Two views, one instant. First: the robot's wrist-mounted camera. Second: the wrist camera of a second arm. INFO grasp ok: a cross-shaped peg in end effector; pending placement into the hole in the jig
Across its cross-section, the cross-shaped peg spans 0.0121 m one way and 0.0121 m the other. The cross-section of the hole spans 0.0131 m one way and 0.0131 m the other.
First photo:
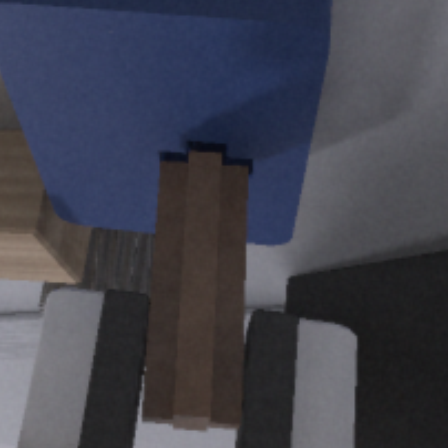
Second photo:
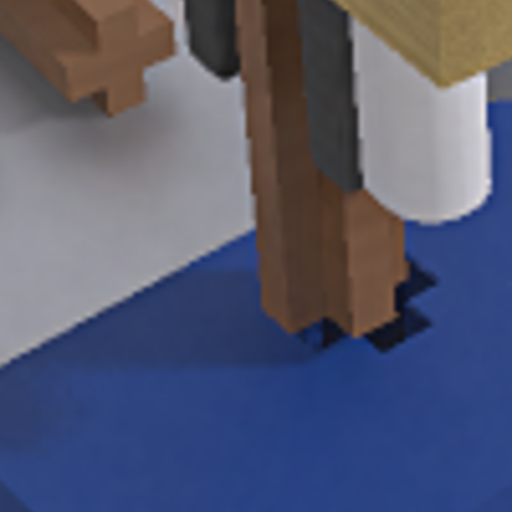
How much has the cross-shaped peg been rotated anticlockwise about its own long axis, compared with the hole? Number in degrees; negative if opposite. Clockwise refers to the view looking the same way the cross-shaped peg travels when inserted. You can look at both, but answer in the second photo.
-2.9
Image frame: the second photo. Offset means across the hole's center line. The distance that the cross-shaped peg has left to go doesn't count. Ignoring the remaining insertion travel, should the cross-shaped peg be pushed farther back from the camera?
Yes.
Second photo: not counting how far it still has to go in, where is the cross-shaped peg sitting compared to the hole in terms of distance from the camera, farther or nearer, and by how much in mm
nearer, 2 mm
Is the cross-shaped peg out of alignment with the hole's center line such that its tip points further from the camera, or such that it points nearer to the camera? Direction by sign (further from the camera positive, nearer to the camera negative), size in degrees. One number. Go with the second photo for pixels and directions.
-4.6
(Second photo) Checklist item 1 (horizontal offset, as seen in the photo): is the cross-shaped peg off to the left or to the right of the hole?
Left
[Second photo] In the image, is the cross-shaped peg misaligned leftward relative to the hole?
Yes
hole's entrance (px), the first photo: [206, 164]
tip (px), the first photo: [203, 170]
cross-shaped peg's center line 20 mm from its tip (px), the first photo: [196, 310]
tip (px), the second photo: [335, 294]
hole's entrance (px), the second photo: [360, 299]
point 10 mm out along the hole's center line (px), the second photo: [353, 212]
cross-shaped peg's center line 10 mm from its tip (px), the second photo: [328, 201]
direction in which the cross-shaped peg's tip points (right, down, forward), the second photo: [0.02, 0.84, 0.54]
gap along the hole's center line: 2 mm
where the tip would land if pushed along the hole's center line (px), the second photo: [336, 314]
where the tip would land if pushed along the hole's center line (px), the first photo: [205, 155]
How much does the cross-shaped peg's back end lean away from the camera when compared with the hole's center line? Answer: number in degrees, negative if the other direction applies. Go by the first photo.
+2.6
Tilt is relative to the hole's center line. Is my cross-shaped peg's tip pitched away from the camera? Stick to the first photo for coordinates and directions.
No.
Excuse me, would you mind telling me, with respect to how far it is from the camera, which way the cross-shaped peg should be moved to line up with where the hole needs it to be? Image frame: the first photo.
Farther from the camera
